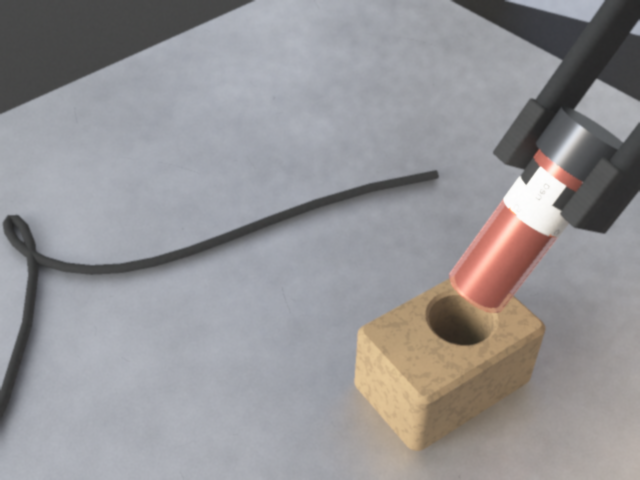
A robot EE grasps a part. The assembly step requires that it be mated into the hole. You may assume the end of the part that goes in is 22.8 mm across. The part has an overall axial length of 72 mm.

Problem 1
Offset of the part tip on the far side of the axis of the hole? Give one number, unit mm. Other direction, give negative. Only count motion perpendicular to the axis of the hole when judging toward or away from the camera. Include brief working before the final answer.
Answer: Tip at (474, 293), hole at (461, 317)
Gap along the axis ≈ 21.4 mm
Pushed straight in, it lands at (466, 330)
Its miss has a component of 12.1 px towards the camera
Scale that way ≈ 2.01 px/mm
Offset = 12.1 / 2.01 = 6.0 mm
Answer: -6.0

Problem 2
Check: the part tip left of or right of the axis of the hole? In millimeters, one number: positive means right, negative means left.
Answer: 2.8

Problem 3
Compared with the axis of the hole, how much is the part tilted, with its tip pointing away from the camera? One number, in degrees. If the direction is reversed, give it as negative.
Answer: -25

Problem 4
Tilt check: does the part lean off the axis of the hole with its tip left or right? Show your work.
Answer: Tip at (474, 293)
50 mm back along its center line: (556, 183)
If it were straight, that would be at (495, 192)
The difference has a component of 60.5 px right
At about 3.09 px/mm, that's 60.5 / 3.09 = 19.6 mm
Its rear end leans asin(19.6 / 50) = 23° that way, so its tip points left
Answer: left

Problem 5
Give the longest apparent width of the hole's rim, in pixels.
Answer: 66 px

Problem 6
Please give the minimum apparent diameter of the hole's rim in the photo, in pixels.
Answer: 50 px

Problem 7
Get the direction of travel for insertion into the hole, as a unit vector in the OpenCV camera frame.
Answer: [-0.01, 0.70, 0.72]

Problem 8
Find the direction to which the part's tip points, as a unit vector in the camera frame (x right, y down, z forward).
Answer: [-0.49, 0.78, 0.40]
